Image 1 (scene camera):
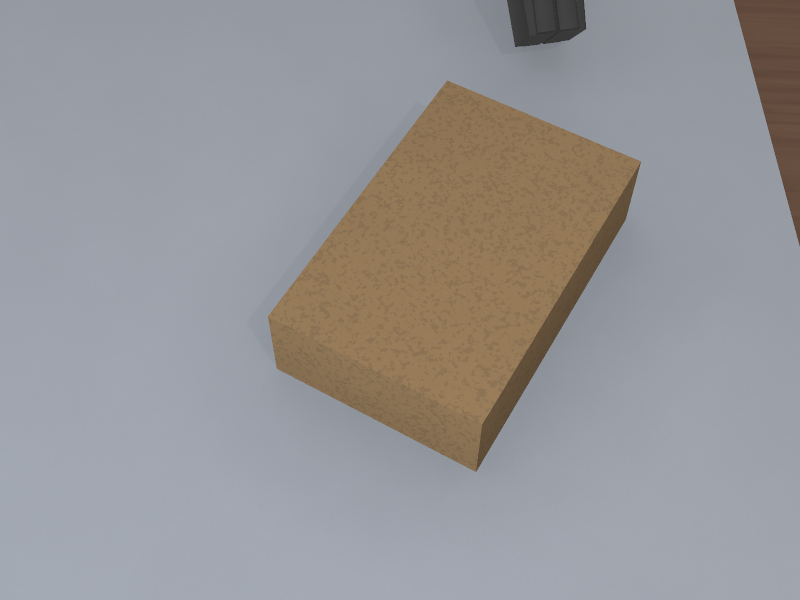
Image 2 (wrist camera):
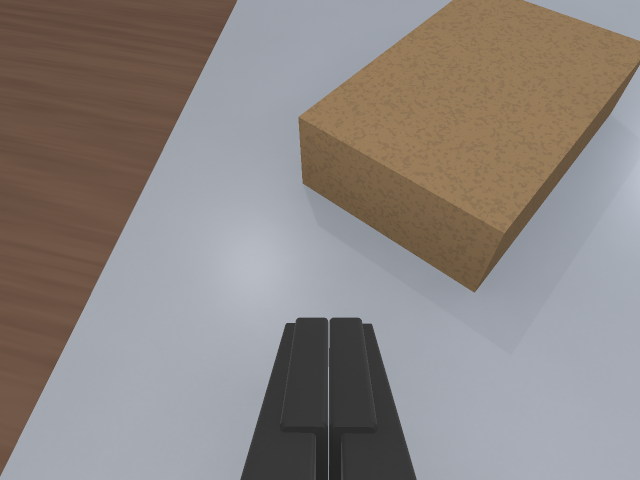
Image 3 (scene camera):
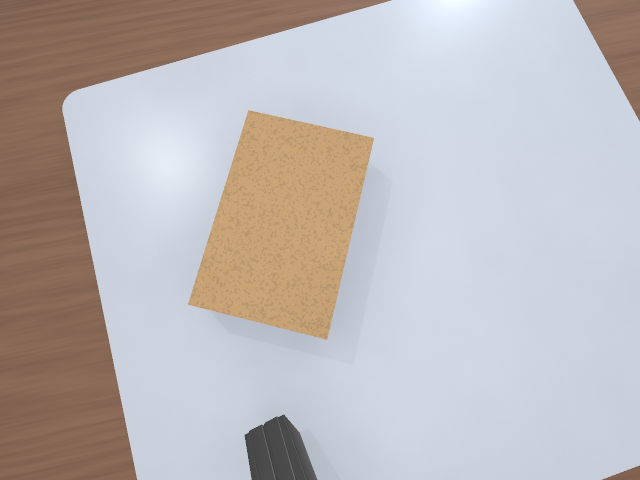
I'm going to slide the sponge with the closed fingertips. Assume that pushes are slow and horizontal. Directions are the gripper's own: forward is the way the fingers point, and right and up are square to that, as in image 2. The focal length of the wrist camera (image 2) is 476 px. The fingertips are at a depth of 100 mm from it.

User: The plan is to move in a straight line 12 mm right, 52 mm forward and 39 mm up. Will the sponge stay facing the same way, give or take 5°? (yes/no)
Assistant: no
